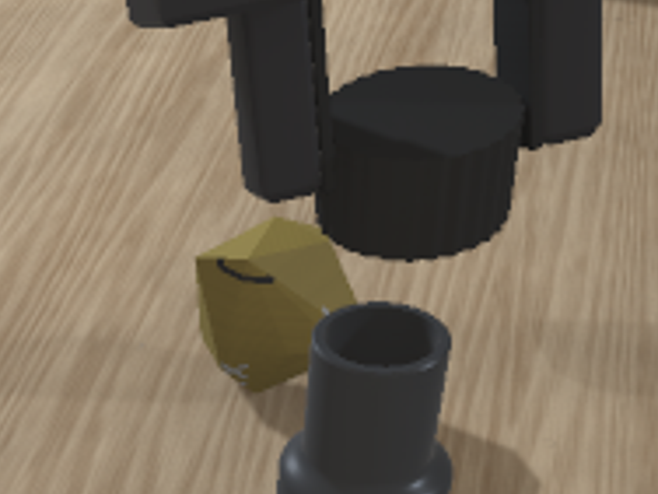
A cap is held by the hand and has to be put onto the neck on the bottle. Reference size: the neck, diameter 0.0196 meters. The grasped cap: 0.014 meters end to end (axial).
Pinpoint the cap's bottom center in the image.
(411, 210)
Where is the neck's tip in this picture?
(381, 335)
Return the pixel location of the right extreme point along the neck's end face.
(451, 340)
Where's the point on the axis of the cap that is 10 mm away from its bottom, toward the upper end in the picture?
(417, 138)
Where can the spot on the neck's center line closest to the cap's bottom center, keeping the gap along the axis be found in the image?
(397, 208)
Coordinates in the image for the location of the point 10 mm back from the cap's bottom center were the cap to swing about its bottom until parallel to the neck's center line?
(421, 136)
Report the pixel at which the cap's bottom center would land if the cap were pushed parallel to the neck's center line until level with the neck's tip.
(394, 338)
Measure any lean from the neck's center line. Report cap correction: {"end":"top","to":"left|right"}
{"end":"top","to":"right"}
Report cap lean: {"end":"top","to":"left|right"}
{"end":"top","to":"left"}
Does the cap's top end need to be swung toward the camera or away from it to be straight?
The top end needs to be swung away from the camera.
